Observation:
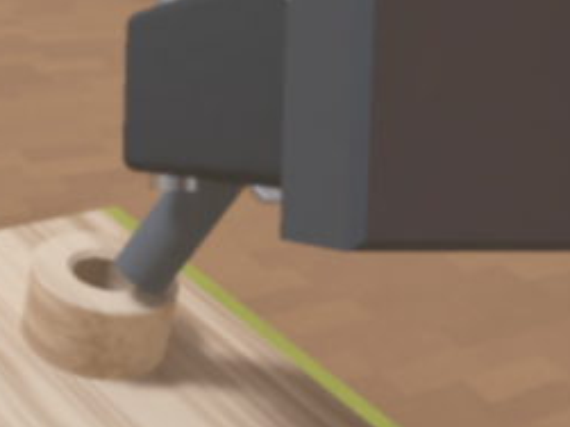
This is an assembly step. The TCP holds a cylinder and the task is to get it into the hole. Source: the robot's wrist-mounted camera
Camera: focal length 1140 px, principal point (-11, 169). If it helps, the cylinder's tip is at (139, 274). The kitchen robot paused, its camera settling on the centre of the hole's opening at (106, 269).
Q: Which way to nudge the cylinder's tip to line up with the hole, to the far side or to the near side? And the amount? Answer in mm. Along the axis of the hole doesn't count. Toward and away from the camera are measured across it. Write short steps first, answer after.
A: Tip at (139, 274), hole at (106, 269)
Gap along the axis ≈ 2.6 mm
Pushed straight in, it lands at (136, 290)
Its miss has a component of 14.0 px to the near side
Scale that way ≈ 3.68 px/mm
Offset = 14.0 / 3.68 = 3.8 mm
Final answer: 3.8 mm to the far side
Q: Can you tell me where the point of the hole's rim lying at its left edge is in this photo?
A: (73, 262)
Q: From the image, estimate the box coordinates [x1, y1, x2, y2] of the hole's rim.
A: [73, 251, 139, 288]
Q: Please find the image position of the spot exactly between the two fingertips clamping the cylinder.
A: (252, 107)
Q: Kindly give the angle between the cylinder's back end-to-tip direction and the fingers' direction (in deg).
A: 61
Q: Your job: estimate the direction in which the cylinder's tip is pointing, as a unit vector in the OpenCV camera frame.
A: [-0.50, 0.77, 0.40]
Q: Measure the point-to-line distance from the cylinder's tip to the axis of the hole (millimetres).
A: 6.1
